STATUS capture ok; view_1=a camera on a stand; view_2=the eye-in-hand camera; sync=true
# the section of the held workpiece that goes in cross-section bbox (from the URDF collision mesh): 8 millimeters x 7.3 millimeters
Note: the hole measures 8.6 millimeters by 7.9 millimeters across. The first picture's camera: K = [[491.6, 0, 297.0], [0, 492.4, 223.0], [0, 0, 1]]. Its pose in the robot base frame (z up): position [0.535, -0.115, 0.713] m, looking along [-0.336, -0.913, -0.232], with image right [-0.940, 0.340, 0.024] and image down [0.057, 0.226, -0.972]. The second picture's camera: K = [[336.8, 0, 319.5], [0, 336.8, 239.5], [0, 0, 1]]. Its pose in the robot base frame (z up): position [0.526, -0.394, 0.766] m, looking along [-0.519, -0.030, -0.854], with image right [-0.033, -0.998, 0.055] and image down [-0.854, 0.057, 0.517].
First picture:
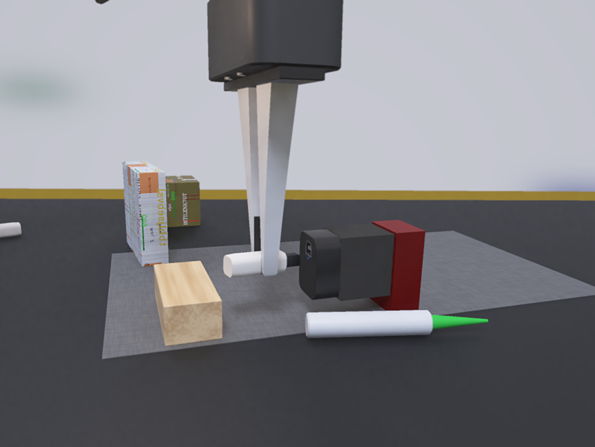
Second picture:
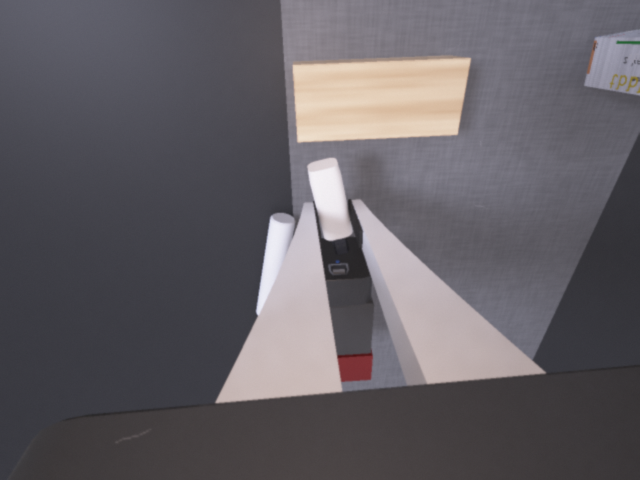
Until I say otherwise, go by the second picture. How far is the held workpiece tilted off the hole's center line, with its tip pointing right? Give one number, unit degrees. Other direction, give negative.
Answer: 11

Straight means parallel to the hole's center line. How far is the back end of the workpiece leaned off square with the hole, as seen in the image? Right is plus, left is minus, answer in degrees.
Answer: -11°

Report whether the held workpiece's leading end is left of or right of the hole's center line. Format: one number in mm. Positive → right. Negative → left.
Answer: 1.7

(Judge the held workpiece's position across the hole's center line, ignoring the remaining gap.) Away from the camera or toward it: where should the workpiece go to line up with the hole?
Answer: Toward it

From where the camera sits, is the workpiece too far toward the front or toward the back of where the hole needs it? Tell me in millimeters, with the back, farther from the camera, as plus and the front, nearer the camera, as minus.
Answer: +7.6 mm

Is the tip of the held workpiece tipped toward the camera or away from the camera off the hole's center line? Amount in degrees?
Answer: Away, 4°

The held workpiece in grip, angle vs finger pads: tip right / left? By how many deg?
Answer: Right, 11°

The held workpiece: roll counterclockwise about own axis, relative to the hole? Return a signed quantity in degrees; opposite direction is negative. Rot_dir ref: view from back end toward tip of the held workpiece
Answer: 1
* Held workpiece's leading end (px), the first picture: [297, 258]
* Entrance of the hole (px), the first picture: [308, 248]
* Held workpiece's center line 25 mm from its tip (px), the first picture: [263, 262]
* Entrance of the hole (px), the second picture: [338, 269]
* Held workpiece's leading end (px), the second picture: [342, 250]
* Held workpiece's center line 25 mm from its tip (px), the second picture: [333, 211]
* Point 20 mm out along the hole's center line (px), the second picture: [338, 237]
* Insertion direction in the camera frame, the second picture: [0.03, 0.85, 0.52]
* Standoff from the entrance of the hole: 7.0 mm
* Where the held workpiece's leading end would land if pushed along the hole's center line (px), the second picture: [341, 261]
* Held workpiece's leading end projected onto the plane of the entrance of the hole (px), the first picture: [306, 258]

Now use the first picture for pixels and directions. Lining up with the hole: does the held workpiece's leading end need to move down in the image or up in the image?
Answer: Up

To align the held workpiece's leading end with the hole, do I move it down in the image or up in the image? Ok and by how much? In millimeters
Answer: Up, 6.3 mm
